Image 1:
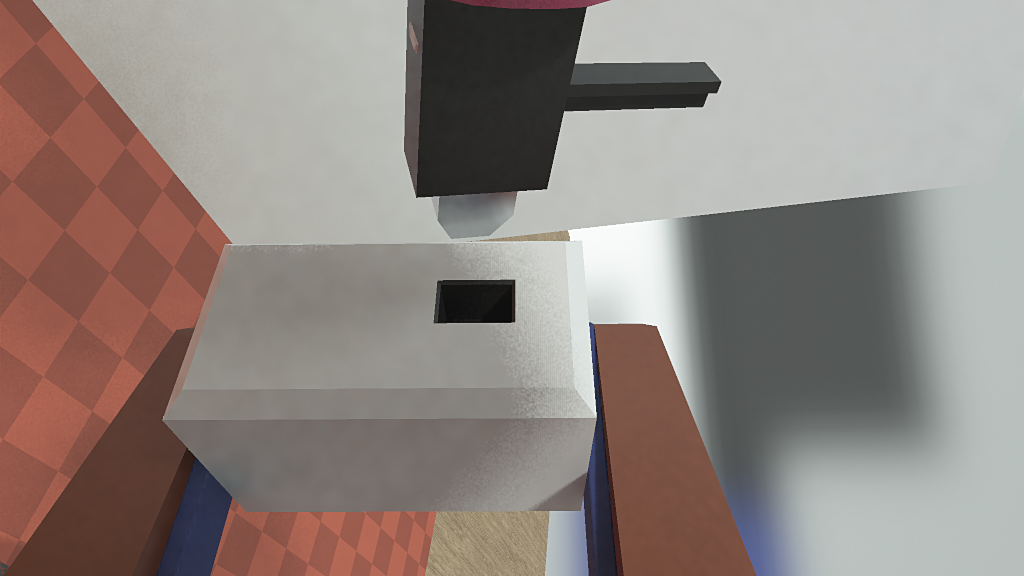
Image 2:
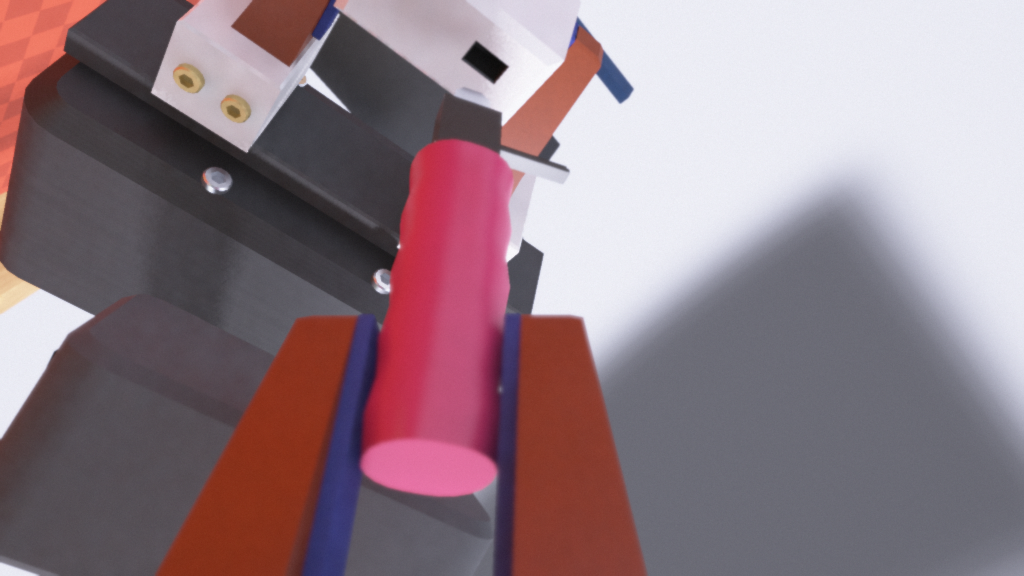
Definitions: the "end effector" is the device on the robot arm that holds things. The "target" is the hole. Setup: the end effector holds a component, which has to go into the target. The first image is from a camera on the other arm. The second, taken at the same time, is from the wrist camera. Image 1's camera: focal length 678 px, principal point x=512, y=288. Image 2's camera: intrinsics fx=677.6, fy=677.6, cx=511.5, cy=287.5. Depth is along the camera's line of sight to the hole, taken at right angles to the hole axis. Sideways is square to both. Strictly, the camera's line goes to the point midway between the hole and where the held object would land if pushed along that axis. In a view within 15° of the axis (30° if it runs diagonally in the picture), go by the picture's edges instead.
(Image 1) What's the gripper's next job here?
Tilt the component's back end 9° left and 4° to the near side, pivoting on its tip. Roll it 15° clockwise, as seen from its back end. Then guide it straight in.
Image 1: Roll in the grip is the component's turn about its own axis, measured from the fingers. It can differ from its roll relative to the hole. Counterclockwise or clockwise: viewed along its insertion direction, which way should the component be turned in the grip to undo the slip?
It should be turned counterclockwise in the grip.
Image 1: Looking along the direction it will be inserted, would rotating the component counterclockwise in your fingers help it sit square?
Yes
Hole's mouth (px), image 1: x=475, y=300
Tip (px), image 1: x=467, y=229
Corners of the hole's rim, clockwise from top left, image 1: x=440, y=282, x=512, y=282, x=512, y=319, x=437, y=320
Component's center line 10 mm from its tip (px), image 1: x=483, y=93
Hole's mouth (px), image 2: x=485, y=63
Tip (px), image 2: x=471, y=94
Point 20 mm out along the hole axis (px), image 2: x=448, y=148
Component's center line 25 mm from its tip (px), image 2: x=456, y=224
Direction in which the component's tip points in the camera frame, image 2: [0.03, -0.77, 0.64]
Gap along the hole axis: 8 mm
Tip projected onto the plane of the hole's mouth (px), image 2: x=484, y=63
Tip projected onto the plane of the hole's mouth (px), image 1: x=475, y=302
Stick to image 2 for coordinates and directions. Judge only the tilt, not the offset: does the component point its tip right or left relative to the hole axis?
Left
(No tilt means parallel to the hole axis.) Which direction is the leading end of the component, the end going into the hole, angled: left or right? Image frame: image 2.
left
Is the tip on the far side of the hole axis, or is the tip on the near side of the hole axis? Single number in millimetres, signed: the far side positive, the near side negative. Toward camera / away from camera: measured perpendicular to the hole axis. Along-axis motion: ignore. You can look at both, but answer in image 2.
0
